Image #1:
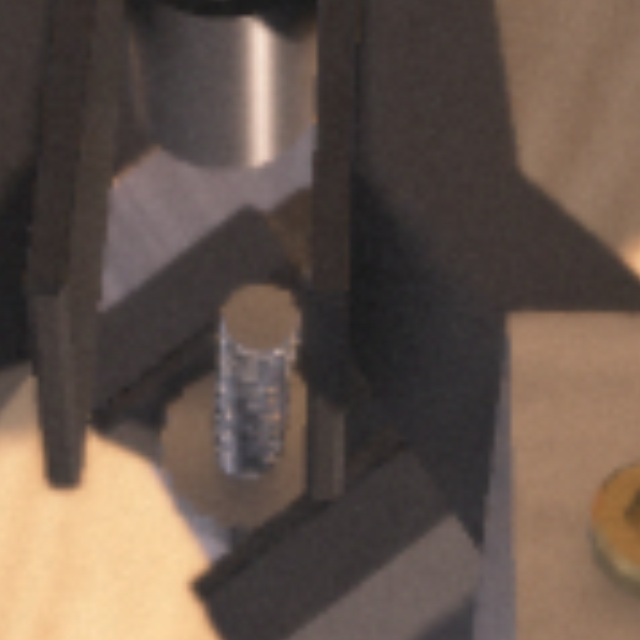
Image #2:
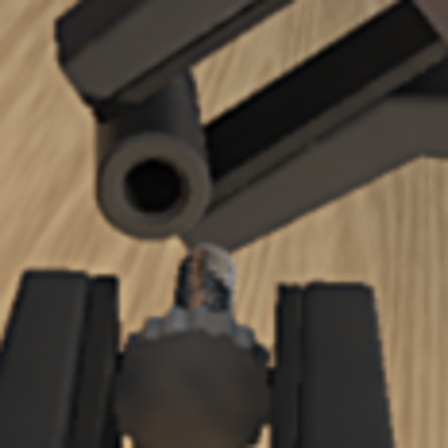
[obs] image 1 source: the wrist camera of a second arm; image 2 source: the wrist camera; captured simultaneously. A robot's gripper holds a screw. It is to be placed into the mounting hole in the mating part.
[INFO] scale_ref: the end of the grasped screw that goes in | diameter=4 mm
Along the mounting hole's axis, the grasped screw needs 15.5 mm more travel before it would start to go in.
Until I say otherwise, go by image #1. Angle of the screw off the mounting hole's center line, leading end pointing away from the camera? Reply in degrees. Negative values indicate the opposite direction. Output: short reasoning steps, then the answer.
Leading end at [260, 318]
10 mm back along its center line: [252, 399]
If it were straight, that would be at [260, 414]
The difference has a component of 14.6 px further from the camera
At about 17.45 px/mm, that's 14.6 / 17.45 = 0.8 mm
Its rear end leans asin(0.8 / 10) = 5° that way, so its leading end points nearer to the camera
Final answer: -5
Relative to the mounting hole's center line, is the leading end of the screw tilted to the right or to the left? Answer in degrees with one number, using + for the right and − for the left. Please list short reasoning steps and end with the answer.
Leading end at [260, 318]
10 mm back along its center line: [252, 399]
If it were straight, that would be at [260, 414]
The difference has a component of 7.6 px to the left
At about 19.07 px/mm, that's 7.6 / 19.07 = 0.4 mm
Its rear end leans asin(0.4 / 10) = 2° that way, so its leading end points to the right
Final answer: +2
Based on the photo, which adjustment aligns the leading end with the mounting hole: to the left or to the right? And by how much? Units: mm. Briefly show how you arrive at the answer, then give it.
Leading end at [260, 318], mounting hole at [225, 95]
Gap along the axis ≈ 15.5 mm
Pushed straight in, it lands at [259, 149]
Its miss has a component of 33.3 px to the right
Scale that way ≈ 21.77 px/mm
Offset = 33.3 / 21.77 = 1.5 mm
Final answer: Left, 1.5 mm
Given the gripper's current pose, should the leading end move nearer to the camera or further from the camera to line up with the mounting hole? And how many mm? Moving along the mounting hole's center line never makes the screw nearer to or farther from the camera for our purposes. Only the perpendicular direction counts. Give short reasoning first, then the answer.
Image #1: leading end at [260, 318], mounting hole at [225, 95]
Image #2: leading end at [207, 270], mounting hole at [152, 189]
Let g be the gap along the axis, d the offset away from image #1's camera, and s the offset to the right in image #1
s ≈ 1.5 mm
In image #1 it looks 11.0 mm out along the axis: 0.55 g - 0.83 d + 0.01 s = 11.0
In image #2 it looks 5.6 mm out along the axis: 0.36 g + 0.42 d + 0.83 s = 5.6
Solving: g = 15.5 mm, d = -2.9 mm
Final answer: Further, 2.9 mm
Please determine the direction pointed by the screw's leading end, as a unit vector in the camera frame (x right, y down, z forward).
[0.07, -0.60, -0.80]
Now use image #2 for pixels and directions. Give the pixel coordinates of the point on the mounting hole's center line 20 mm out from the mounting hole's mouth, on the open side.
[159, 300]
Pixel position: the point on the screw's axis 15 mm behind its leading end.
[195, 371]
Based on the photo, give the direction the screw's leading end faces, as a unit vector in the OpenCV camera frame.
[0.01, -0.42, 0.91]
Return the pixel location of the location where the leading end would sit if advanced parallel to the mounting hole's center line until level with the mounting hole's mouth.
[197, 188]
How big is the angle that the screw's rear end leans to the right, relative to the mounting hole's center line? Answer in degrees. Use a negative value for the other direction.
-5
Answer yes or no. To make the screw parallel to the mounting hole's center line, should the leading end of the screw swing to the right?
No
